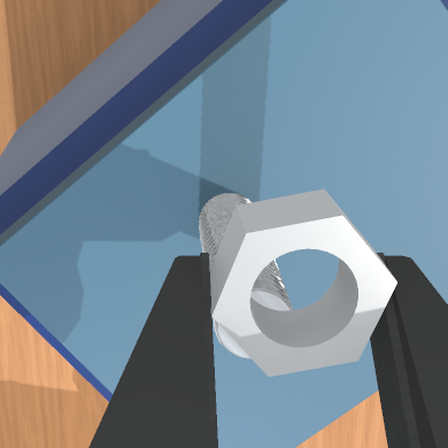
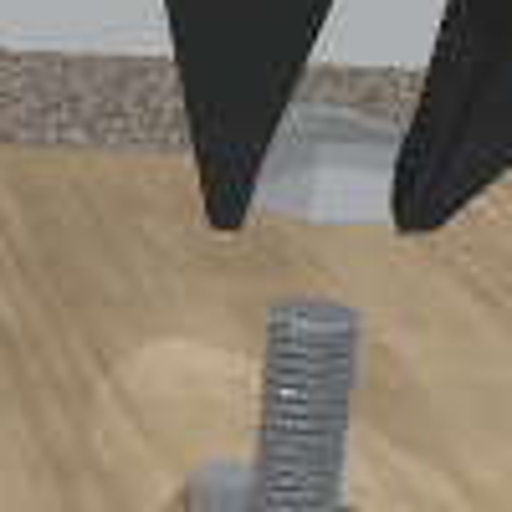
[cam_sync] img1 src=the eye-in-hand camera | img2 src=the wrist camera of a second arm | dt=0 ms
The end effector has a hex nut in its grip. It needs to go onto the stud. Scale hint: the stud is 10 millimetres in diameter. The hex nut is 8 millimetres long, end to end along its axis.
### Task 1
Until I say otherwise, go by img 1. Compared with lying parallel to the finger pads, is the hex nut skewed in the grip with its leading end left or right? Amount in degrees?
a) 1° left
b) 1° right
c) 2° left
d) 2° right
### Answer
c
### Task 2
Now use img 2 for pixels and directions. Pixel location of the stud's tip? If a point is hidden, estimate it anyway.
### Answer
(314, 311)
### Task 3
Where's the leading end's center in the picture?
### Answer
(312, 203)
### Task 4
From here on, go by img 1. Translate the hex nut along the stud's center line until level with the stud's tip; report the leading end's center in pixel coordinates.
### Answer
(278, 239)
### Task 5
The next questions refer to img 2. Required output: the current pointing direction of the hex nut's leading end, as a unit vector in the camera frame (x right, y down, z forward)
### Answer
[-0.12, 0.89, 0.43]
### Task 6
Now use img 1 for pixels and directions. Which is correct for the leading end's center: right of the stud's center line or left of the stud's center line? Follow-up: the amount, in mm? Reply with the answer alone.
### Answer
right, 6 mm
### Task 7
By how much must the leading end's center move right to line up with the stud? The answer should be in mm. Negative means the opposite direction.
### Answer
-6
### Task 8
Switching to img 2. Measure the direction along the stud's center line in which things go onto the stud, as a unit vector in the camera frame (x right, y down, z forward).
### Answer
[-0.09, 0.90, 0.43]
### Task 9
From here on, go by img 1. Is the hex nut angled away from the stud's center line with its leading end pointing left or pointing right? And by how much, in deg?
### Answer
left, 1°
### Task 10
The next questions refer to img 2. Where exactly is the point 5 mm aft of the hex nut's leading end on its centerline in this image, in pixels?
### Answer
(319, 156)
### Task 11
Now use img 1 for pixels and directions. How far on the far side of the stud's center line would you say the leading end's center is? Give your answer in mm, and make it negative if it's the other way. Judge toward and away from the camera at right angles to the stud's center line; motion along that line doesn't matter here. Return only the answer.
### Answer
-10
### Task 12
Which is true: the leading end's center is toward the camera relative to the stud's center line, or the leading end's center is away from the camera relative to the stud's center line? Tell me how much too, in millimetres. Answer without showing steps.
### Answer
toward, 10 mm
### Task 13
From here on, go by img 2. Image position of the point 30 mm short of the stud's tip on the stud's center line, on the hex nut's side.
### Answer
(345, 18)
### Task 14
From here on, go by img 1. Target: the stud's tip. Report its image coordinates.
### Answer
(255, 325)
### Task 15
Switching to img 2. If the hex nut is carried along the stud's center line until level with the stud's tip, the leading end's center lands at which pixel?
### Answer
(304, 279)
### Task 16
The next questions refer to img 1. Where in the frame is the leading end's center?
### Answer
(289, 266)
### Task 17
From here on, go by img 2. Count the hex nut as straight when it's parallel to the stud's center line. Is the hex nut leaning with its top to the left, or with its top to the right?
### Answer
Top to the right
